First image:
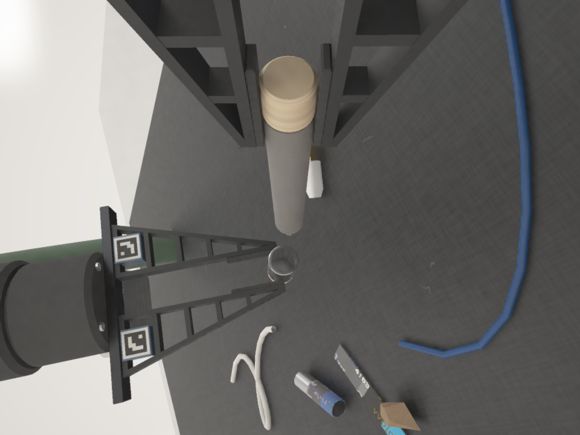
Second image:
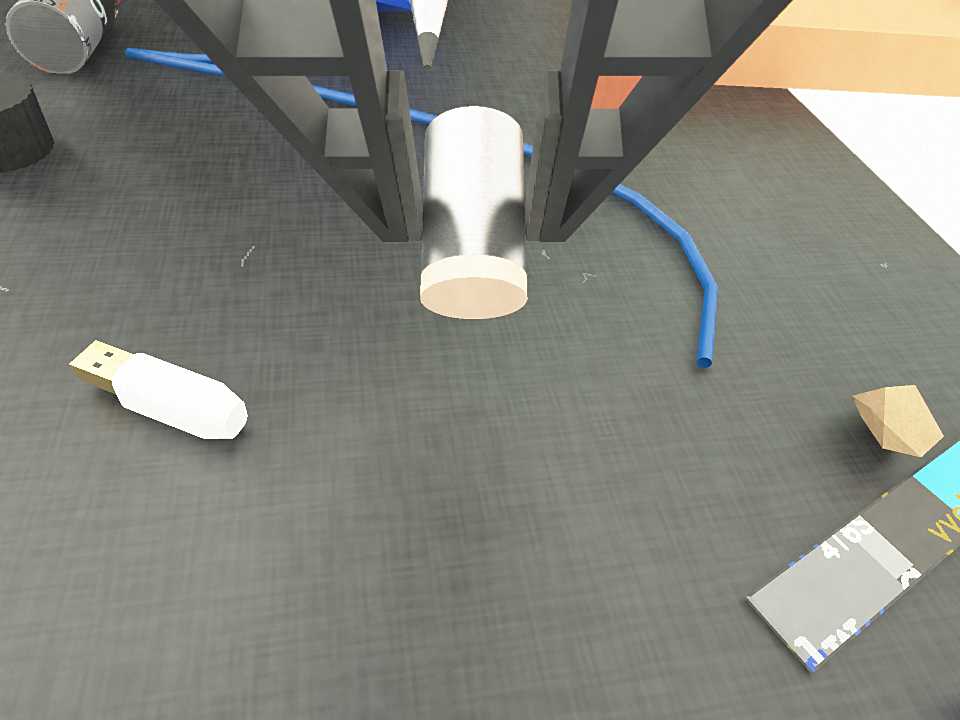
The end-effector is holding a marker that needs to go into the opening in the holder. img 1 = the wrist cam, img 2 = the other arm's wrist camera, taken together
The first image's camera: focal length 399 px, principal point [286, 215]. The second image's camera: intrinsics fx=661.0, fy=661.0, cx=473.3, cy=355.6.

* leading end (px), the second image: [427, 67]
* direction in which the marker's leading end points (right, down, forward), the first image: [0.01, 0.31, 0.95]
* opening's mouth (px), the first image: [283, 260]

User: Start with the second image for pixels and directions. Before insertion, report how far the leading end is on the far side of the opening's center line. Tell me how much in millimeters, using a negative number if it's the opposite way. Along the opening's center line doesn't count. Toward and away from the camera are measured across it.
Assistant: 4.4

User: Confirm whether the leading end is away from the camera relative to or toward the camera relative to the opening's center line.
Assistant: away
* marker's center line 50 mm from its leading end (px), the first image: [288, 204]
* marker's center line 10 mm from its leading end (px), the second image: [428, 24]
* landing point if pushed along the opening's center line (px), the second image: [425, 150]
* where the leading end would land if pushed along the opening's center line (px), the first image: [286, 244]
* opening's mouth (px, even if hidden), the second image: [473, 137]
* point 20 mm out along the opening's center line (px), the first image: [285, 252]
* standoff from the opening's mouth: 19.5 mm

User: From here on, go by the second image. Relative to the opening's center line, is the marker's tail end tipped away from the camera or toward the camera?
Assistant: toward
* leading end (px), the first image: [289, 235]

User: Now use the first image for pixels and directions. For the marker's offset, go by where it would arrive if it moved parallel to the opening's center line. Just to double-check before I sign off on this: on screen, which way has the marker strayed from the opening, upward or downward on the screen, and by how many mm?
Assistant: Upward, 9.8 mm

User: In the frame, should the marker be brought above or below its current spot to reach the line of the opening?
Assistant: Below
